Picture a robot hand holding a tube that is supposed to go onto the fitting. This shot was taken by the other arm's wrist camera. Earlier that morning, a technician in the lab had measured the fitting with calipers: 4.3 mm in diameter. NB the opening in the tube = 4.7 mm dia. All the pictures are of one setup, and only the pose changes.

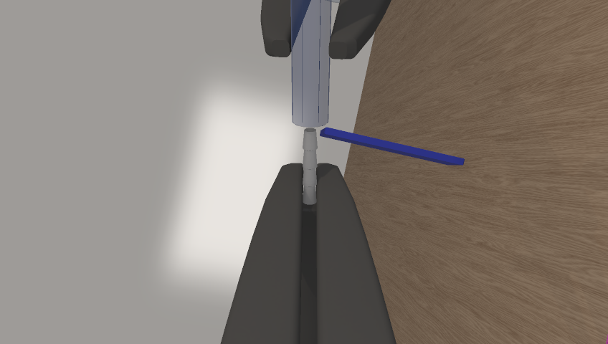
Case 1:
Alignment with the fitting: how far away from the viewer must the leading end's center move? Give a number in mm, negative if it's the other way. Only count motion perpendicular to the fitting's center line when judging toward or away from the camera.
0.0

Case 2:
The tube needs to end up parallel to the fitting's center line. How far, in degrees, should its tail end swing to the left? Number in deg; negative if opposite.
0
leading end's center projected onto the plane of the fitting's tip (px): (310, 129)
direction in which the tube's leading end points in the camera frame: [0.00, 0.90, 0.43]

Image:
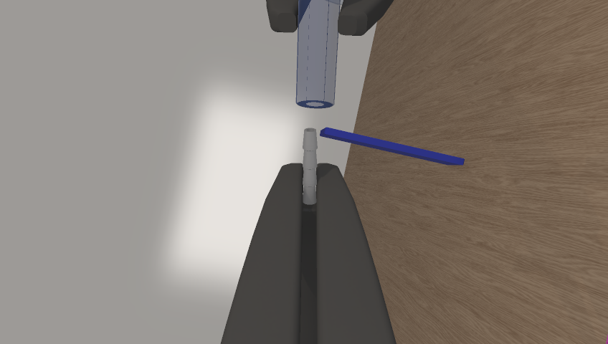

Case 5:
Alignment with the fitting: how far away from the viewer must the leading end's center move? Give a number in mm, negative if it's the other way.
4.6

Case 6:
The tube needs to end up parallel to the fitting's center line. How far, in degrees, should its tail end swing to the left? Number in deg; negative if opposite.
2
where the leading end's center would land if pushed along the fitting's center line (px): (314, 135)
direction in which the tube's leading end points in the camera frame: [-0.03, 0.93, 0.37]
